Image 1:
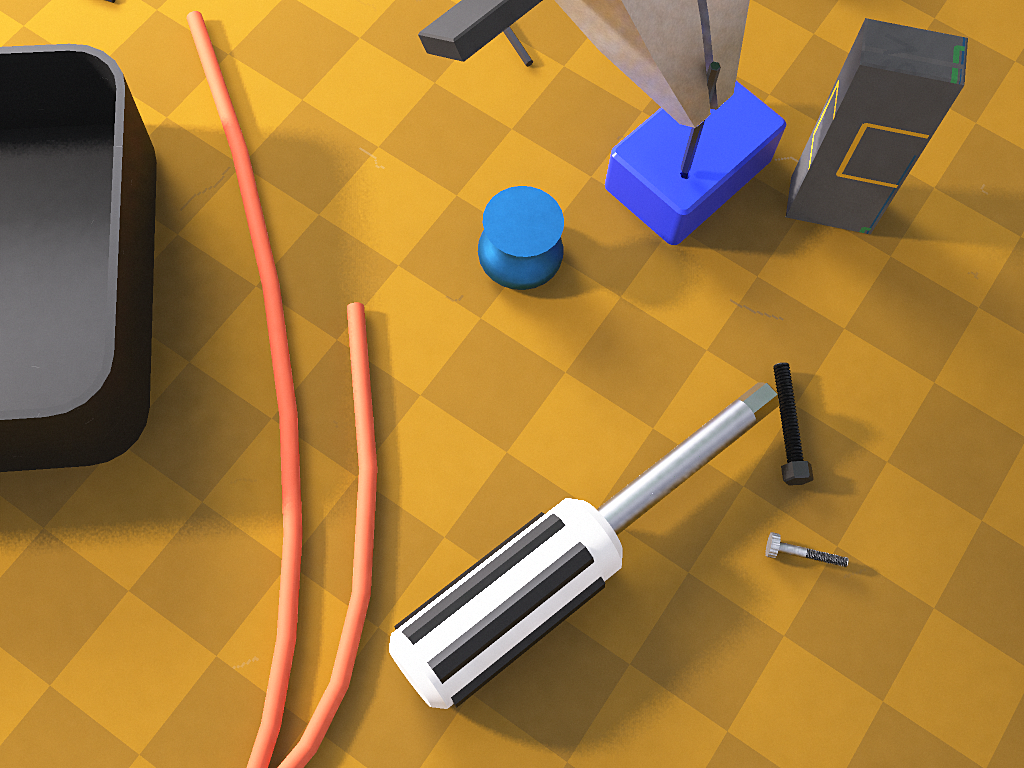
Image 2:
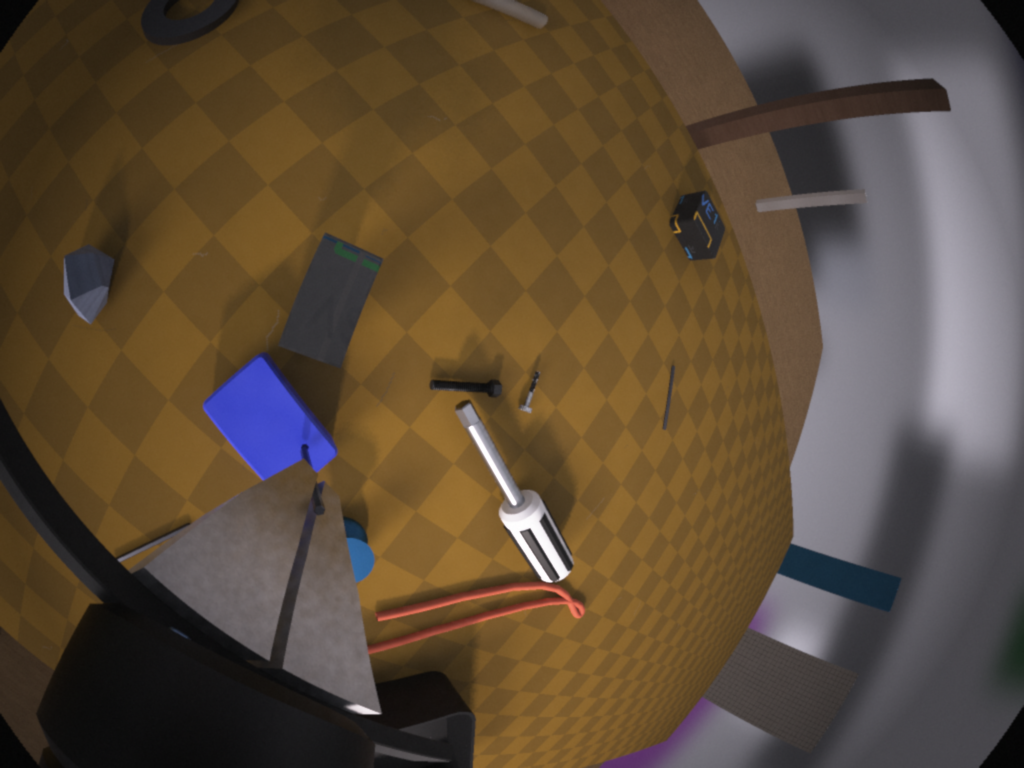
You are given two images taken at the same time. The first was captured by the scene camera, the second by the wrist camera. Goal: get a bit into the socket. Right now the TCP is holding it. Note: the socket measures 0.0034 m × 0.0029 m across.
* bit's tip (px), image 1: [685, 169]
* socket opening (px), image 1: [685, 174]
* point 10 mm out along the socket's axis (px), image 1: [691, 156]
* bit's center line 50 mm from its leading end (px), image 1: [714, 69]
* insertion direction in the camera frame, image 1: [-0.04, 0.38, 0.92]
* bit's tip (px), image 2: [304, 450]
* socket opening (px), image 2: [304, 447]
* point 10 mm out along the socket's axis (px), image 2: [306, 455]
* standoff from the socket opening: 2.3 mm
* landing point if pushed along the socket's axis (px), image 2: [303, 448]
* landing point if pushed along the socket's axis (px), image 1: [683, 173]
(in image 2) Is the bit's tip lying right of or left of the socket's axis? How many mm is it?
left, 0.5 mm
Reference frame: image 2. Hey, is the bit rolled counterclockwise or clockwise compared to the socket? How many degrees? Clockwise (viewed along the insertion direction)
0°
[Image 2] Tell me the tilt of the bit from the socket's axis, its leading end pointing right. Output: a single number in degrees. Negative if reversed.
-1
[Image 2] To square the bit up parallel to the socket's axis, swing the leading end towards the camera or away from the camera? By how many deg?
away, 1°
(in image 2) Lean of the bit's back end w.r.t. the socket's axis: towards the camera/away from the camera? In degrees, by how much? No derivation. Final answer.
away, 1°
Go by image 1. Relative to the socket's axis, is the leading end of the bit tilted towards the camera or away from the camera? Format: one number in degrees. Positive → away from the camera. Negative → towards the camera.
2
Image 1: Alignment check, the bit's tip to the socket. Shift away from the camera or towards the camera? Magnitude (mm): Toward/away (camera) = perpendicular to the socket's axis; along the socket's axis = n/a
towards, 0.3 mm
